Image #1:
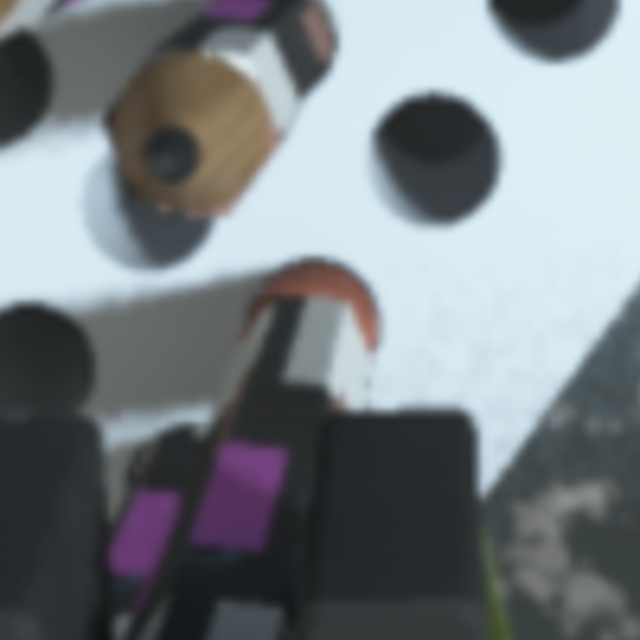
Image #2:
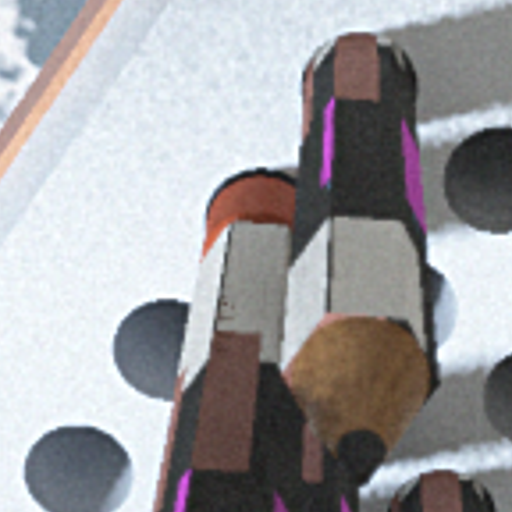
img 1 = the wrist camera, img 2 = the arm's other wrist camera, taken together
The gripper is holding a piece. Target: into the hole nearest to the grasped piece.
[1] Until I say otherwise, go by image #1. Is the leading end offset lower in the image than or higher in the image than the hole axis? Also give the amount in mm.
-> 0 mm
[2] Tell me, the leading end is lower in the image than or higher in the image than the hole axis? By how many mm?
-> 0 mm
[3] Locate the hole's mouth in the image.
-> (313, 325)
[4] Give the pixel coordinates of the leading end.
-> (313, 325)
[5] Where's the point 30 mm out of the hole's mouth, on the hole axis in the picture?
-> (285, 432)
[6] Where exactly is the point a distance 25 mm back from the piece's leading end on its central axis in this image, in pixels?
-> (290, 411)
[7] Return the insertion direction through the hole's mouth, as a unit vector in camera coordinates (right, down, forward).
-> [0.00, 0.04, 1.00]
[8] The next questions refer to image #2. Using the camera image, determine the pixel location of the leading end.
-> (261, 222)
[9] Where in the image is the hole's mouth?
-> (262, 221)
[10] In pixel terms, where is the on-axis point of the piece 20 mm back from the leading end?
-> (249, 324)
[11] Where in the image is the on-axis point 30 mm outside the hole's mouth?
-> (241, 385)
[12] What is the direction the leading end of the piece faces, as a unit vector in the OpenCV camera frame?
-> [-0.02, -0.29, 0.96]
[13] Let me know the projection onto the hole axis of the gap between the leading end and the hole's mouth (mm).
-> 0
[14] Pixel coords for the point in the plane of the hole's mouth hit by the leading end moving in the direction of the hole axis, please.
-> (261, 222)
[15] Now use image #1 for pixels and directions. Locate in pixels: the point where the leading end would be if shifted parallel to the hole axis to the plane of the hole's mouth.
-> (313, 324)
